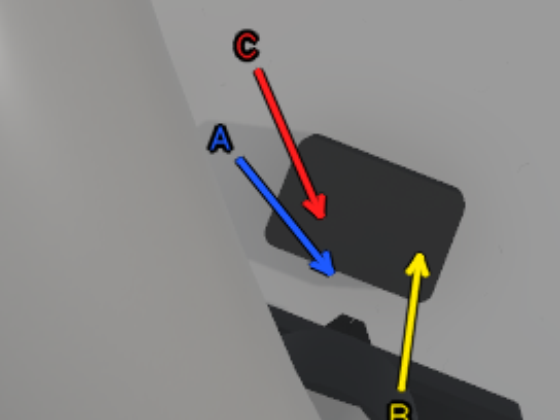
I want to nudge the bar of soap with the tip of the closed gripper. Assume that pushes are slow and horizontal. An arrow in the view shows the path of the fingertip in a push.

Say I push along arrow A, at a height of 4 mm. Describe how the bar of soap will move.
It slides, and turns counterclockwise by about 40° (seen from above).
